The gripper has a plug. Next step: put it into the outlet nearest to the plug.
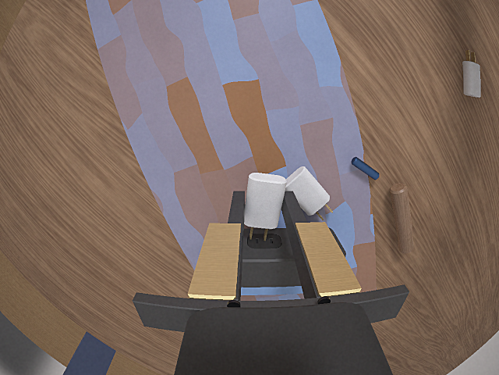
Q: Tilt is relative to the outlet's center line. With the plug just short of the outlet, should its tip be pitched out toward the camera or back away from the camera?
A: Out toward the camera

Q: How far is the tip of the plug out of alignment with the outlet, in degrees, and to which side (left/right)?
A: 8 degrees, left

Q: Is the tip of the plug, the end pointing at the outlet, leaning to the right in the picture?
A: No

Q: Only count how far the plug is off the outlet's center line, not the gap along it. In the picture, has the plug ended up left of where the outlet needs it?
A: Yes

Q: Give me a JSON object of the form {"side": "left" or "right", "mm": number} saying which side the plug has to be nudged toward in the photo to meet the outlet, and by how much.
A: {"side": "right", "mm": 6}

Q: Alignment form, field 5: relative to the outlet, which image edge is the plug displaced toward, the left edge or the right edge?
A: Left edge
